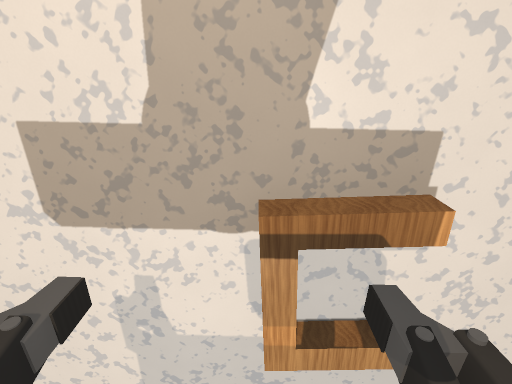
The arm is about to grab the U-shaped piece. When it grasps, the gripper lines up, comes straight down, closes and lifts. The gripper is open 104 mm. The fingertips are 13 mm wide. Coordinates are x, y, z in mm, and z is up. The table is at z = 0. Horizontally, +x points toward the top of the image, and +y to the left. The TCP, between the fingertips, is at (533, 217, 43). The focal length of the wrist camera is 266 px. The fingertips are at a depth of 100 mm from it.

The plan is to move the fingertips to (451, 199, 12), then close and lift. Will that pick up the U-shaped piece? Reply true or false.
false

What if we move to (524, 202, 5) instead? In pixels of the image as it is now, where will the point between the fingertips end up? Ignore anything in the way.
(264, 255)

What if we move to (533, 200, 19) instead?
(270, 256)

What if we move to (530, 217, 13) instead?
(234, 254)
